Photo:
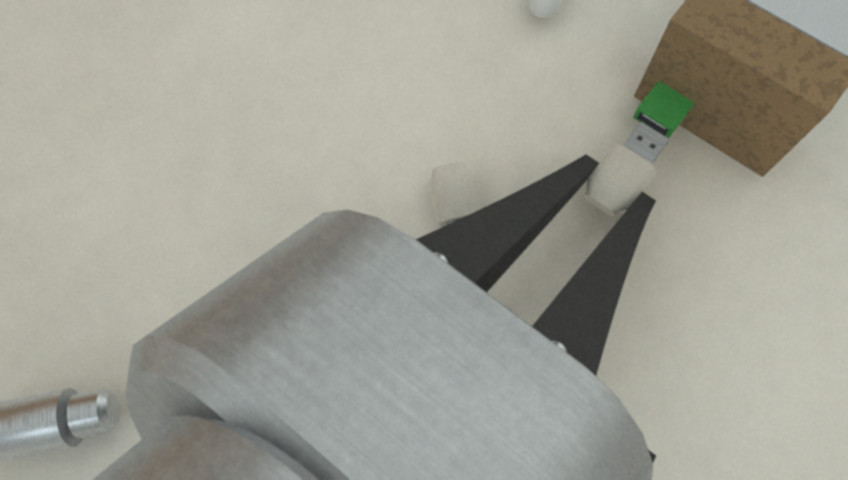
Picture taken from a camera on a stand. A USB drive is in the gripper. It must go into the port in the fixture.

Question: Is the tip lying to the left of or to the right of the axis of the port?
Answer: Right
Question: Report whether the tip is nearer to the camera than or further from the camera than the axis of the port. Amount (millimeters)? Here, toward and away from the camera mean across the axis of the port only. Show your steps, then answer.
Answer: Tip at x=654, y=132, port at x=652, y=124
Gap along the axis ≈ 5.0 mm
Pushed straight in, it lands at x=661, y=122
Its miss has a component of 6.5 px nearer to the camera
Scale that way ≈ 1.55 px/mm
Offset = 6.5 / 1.55 = 4.2 mm
Answer: Nearer, 4.2 mm
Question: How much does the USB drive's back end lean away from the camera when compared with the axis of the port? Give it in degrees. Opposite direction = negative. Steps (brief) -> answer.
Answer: If it were straight, the USB drive would be seen about 58° from end-on
It's seen about 64° from end-on
Its back end leans 64 - 58 = 6° further from the camera, so its tip points nearer to the camera
Answer: 6
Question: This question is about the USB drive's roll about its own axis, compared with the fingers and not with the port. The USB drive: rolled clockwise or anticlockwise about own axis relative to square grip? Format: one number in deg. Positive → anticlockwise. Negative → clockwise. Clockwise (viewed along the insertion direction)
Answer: 2
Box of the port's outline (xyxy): [636, 111, 668, 136]
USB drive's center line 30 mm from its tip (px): x=605, y=196
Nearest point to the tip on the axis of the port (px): x=644, y=133
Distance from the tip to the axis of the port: 4.8 mm
